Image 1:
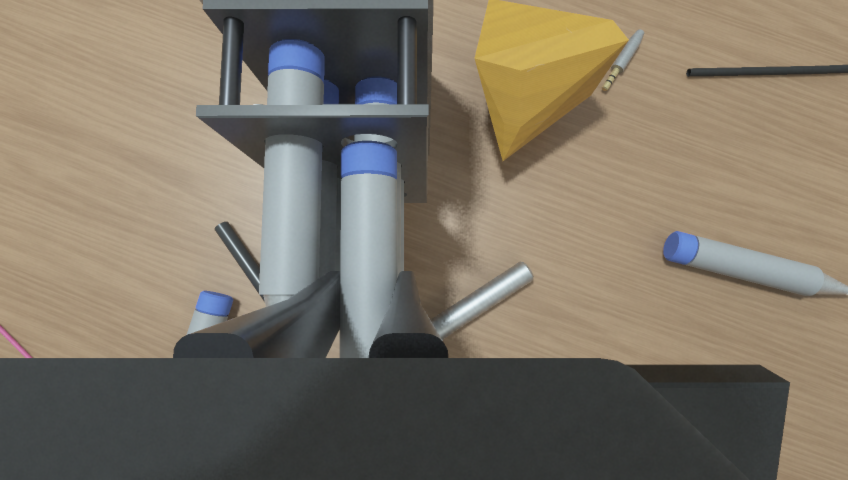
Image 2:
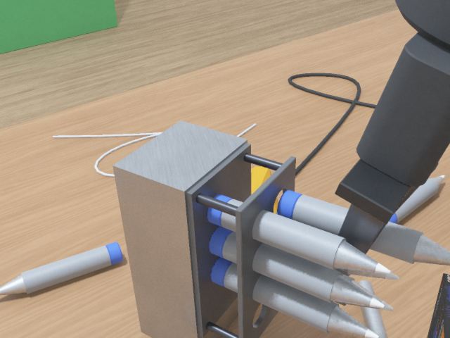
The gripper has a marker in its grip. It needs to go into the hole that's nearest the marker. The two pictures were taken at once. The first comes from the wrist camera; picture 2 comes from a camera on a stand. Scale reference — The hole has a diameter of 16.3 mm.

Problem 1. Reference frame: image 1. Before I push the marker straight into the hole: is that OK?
Yes. It's lined up and straight, so push it straight in.

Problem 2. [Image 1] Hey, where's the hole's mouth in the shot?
(369, 144)

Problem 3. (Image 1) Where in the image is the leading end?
(369, 148)

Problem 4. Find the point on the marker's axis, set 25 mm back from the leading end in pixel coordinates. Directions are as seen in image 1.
(369, 235)

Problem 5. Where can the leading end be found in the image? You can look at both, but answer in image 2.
(283, 203)

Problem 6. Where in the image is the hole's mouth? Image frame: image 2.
(280, 203)

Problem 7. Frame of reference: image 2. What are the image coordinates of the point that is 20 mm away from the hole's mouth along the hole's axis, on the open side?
(314, 214)

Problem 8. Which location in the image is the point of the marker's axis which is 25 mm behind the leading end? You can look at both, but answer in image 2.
(326, 218)

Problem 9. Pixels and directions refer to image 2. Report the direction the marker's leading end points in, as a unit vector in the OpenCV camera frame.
[-0.84, -0.27, 0.47]

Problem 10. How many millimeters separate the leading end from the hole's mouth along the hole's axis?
1.5 mm

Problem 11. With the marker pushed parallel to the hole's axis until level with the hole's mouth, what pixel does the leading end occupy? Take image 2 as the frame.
(280, 202)

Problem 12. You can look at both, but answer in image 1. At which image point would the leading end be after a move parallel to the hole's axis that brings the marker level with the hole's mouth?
(369, 143)
